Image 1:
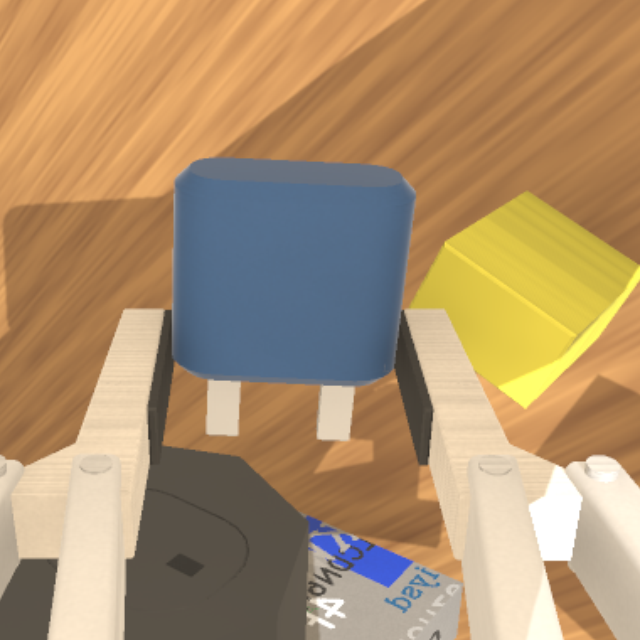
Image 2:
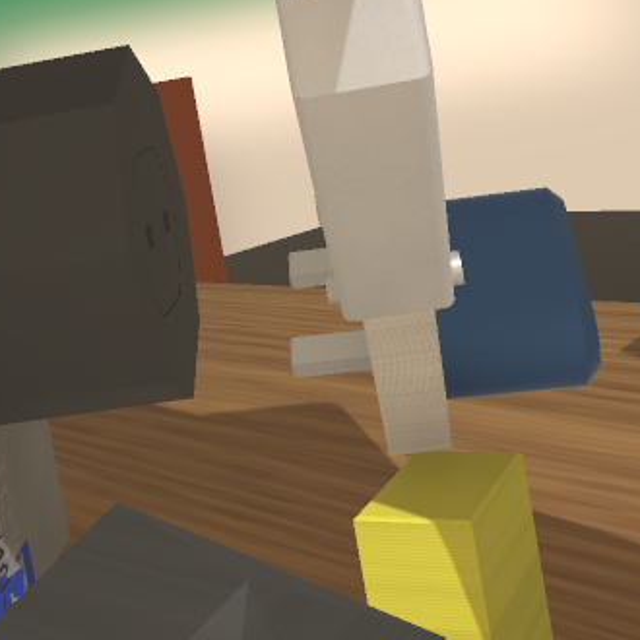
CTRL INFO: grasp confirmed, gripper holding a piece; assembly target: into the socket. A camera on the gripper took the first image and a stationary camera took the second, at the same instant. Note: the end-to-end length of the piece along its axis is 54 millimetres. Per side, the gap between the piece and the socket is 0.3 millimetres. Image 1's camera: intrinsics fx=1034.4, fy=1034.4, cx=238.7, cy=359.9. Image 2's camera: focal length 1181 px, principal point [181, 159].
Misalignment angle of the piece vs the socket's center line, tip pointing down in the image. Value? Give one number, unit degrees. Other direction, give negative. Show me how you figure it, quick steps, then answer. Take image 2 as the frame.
Tip at [290, 312]
50 mm back along its center line: [556, 283]
If it were straight, that would be at [553, 273]
The difference has a component of 9.4 px down in the image
At about 5.4 px/mm, that's 9.4 / 5.4 = 1.7 mm
Its rear end leans asin(1.7 / 50) = 2° that way, so its tip points up in the image
Final answer: -2
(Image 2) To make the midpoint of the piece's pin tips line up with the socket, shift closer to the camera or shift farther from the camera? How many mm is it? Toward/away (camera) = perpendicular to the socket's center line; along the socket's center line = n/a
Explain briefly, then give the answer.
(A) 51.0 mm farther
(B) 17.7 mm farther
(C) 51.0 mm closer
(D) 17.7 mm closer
Image 2: tip at [290, 312], socket at [158, 228]
Image 1: tip at [277, 434], socket at [145, 544]
Let g be the gap along the axis, d the offset away from image 2's camera, and s the offset downward in image 2
s ≈ 20.9 mm
In image 2 it looks 22.7 mm out along the axis: 0.98 g + 0.18 d - 0.01 s = 22.7
In image 1 it looks 27.4 mm across the axis (right is positive): -0.59 d + 0.81 s = 27.4
Solving: g = 26.6 mm, d = -17.7 mm
Final answer: B
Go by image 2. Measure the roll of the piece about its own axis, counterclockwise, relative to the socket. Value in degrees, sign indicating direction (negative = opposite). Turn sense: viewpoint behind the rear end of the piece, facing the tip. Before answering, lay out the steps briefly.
Across its tip, its midline runs from [289, 259] to [292, 371]
Matched to the socket, that would run from [296, 297] to [284, 330]
So it's rolled about 37° counterclockwise
Final answer: 37
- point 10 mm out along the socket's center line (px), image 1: [143, 505]
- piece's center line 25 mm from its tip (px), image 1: [285, 321]
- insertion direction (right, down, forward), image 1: [0.01, 0.88, 0.47]
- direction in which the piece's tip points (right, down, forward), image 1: [-0.04, 0.88, 0.47]
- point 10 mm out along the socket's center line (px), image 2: [204, 221]
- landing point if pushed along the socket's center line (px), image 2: [158, 332]
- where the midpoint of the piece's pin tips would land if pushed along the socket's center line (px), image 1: [275, 540]
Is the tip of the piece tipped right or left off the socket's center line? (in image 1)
left
